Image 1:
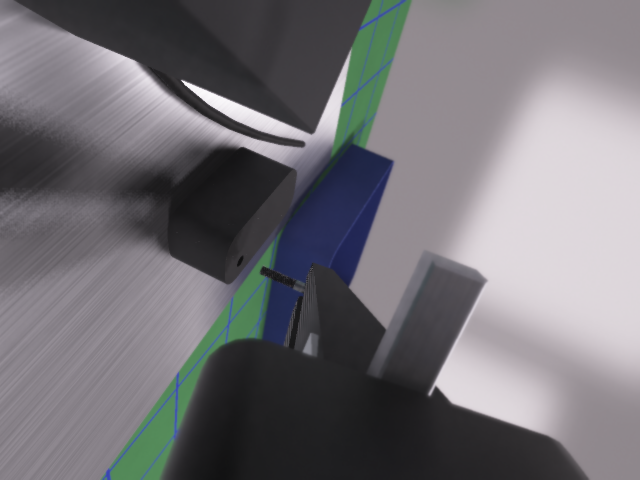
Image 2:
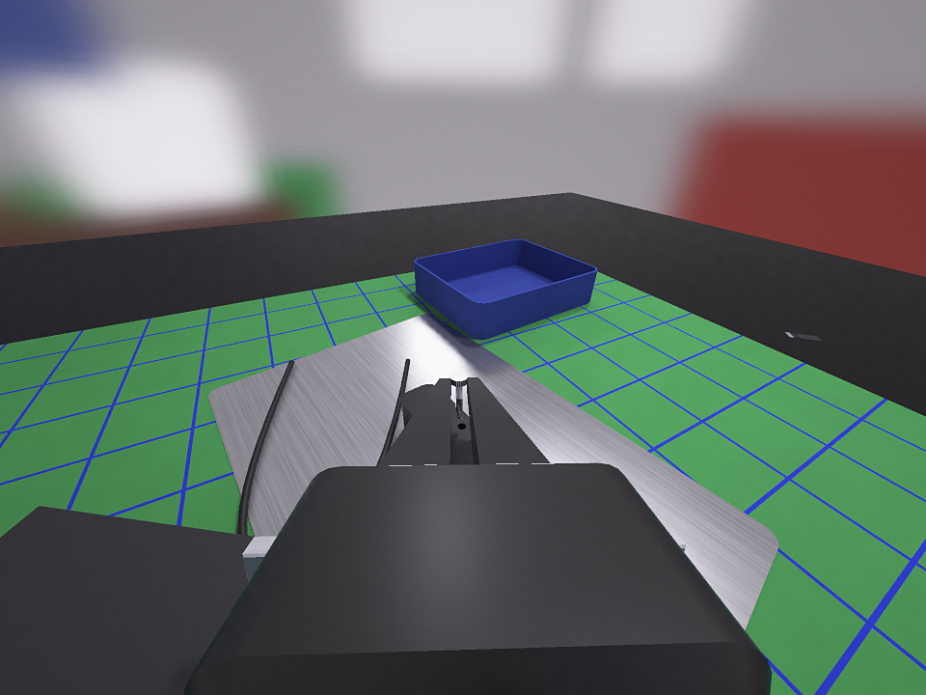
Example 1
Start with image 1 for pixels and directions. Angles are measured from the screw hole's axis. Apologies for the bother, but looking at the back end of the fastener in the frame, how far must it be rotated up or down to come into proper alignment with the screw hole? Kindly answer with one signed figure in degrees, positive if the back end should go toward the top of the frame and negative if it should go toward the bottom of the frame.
-3°

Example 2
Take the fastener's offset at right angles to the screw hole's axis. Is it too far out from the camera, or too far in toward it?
Too far in toward the camera, 3 mm.

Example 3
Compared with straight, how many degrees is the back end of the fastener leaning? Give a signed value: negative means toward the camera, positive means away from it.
+4°
